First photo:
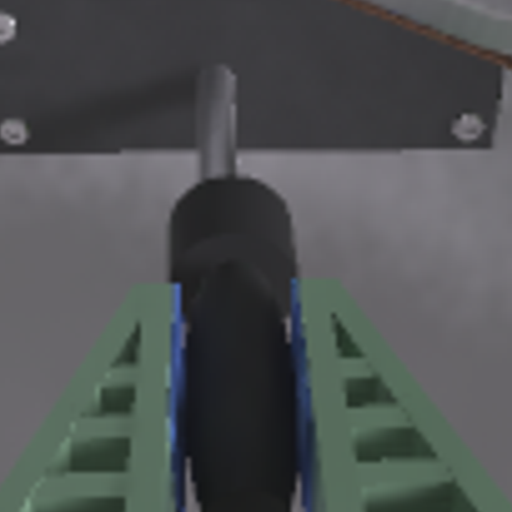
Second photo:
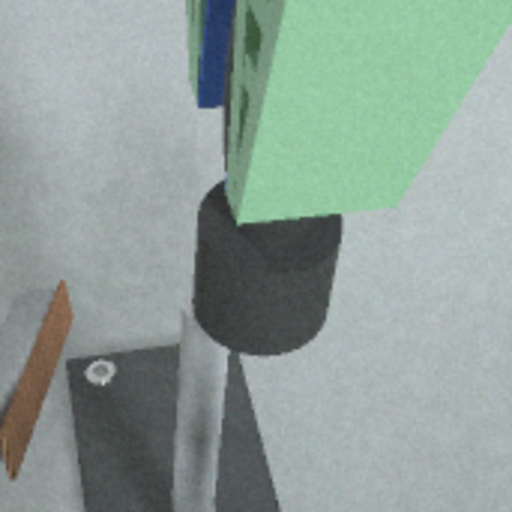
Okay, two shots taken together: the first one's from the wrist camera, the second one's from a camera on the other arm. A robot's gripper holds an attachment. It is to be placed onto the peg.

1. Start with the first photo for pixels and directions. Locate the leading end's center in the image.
(230, 227)
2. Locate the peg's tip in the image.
(219, 263)
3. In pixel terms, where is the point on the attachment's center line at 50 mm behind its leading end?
(245, 491)
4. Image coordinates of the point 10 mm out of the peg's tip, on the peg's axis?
(220, 305)
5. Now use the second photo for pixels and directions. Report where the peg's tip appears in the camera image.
(207, 304)
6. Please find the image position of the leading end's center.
(260, 303)
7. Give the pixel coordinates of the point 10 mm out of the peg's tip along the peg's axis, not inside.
(212, 245)
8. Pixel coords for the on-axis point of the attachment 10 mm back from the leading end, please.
(267, 246)
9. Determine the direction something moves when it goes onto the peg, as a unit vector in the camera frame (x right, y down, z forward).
[-0.15, 0.73, 0.66]
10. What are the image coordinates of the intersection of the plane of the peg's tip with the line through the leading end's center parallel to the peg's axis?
(260, 306)
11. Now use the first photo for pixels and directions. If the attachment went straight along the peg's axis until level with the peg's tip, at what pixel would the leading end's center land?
(230, 225)
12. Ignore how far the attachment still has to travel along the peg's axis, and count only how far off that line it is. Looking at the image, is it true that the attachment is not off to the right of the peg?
No
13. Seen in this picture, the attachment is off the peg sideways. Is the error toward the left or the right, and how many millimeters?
Toward the right, 1.6 mm
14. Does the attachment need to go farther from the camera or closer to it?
Farther from the camera, by 6.1 mm.
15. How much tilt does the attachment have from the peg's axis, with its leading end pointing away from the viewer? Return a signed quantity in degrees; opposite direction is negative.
0
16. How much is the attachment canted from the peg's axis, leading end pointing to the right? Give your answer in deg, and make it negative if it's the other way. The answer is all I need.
-1
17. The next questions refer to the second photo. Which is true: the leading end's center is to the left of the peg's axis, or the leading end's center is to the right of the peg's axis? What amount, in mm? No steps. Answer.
Right, 6.3 mm
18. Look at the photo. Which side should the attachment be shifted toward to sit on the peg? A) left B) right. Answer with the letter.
A
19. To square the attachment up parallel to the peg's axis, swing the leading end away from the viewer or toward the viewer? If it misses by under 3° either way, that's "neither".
neither
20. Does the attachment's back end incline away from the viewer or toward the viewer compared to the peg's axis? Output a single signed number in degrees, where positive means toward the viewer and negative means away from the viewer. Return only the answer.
1
